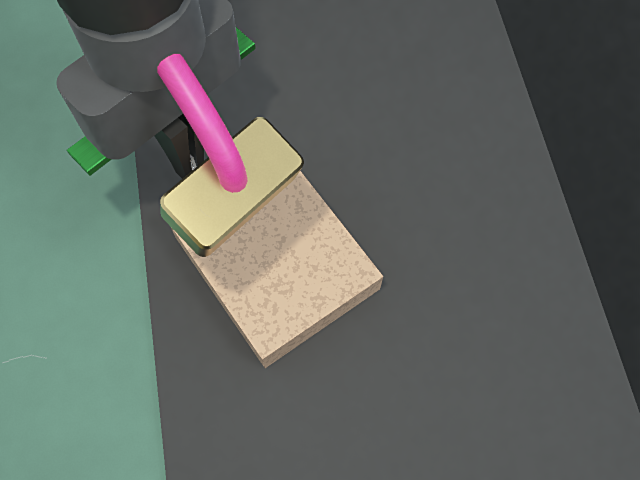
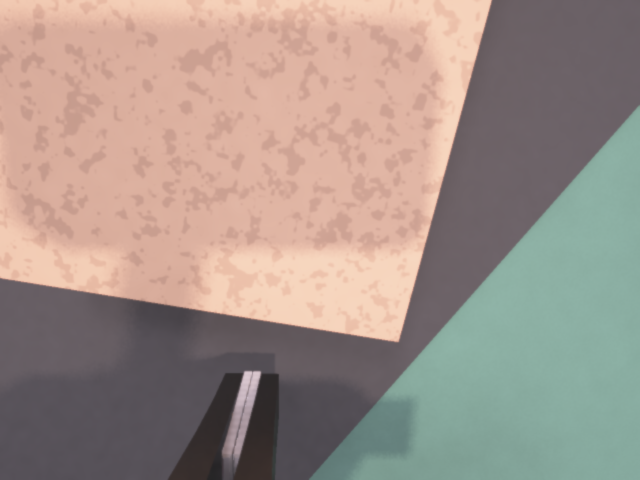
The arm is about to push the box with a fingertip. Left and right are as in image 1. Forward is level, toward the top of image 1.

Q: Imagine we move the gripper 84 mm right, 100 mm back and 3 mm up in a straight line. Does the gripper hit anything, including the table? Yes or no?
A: Yes
